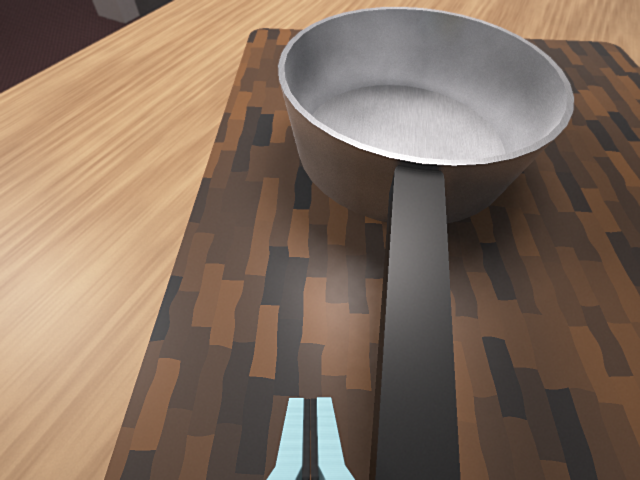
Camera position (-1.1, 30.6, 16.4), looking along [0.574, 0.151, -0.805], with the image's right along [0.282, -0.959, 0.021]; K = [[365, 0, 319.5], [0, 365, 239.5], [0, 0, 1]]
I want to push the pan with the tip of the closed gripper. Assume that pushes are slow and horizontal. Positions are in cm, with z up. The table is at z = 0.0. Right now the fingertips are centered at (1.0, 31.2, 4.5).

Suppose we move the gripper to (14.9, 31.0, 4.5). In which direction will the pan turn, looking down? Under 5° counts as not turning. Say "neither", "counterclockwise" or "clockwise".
neither
